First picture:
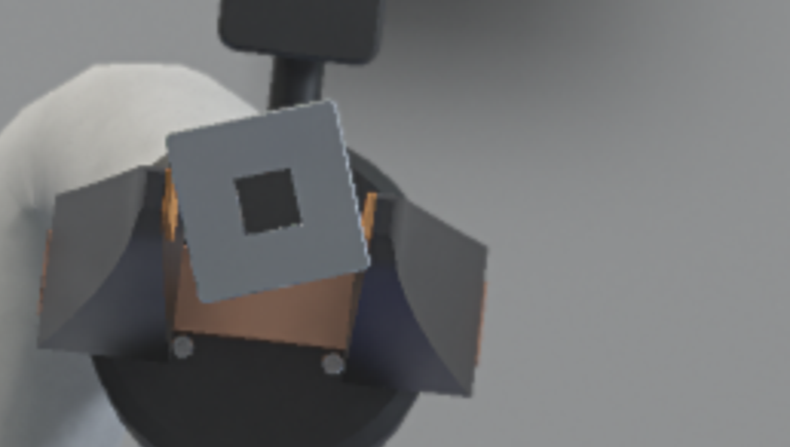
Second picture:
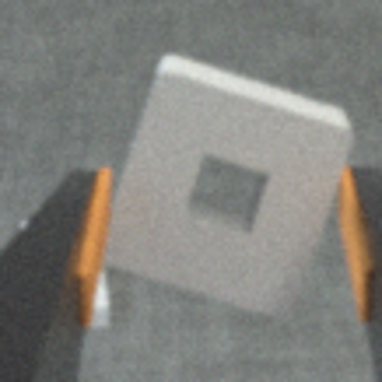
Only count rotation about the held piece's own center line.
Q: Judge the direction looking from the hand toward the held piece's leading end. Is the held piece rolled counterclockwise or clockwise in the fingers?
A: Clockwise
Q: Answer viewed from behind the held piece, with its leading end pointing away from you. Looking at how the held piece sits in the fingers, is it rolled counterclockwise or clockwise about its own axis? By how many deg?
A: Clockwise, 19°
